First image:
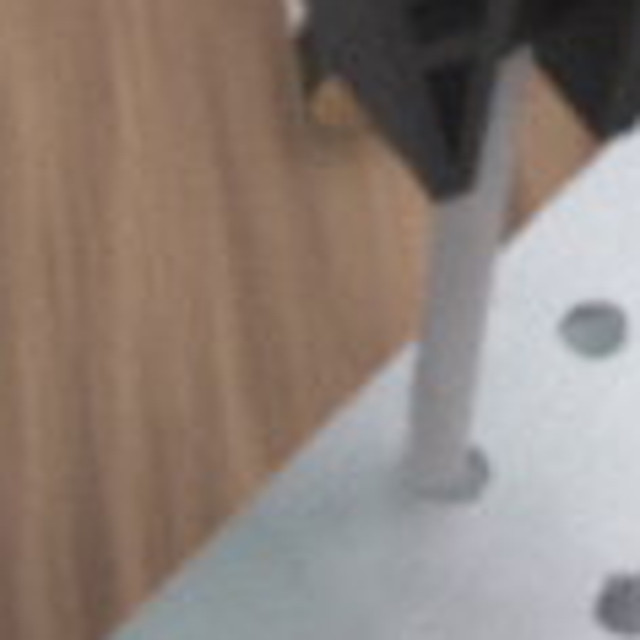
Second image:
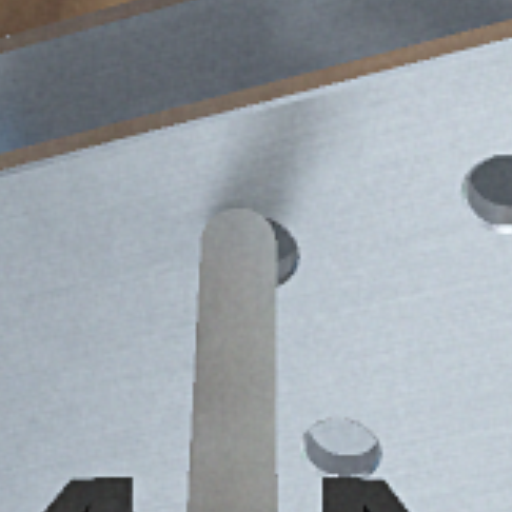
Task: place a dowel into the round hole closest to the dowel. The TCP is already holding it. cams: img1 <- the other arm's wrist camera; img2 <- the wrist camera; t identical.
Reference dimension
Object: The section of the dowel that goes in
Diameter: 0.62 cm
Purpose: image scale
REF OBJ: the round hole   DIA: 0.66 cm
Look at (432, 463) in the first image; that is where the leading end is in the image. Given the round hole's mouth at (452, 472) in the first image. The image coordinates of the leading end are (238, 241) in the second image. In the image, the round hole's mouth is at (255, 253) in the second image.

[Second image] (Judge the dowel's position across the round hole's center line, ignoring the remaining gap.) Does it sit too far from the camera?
No.

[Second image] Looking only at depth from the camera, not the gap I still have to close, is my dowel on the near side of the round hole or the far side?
It's on the near side.

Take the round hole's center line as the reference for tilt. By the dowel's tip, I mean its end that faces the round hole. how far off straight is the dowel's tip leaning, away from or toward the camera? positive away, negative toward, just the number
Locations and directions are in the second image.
+7°
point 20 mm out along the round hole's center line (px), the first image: (456, 362)
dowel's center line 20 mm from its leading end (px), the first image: (452, 325)
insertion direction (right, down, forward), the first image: [0.03, 0.49, 0.87]
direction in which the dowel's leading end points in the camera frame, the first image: [-0.05, 0.62, 0.78]
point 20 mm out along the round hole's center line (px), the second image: (217, 399)
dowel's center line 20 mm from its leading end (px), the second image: (235, 368)
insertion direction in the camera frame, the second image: [0.14, -0.66, 0.74]
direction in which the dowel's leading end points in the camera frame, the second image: [0.00, -0.59, 0.81]
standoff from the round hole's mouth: 1 mm
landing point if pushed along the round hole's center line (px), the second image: (239, 237)
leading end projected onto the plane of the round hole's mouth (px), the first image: (432, 466)

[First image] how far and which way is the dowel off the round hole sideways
2 mm left

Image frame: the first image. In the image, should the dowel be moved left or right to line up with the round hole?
Right
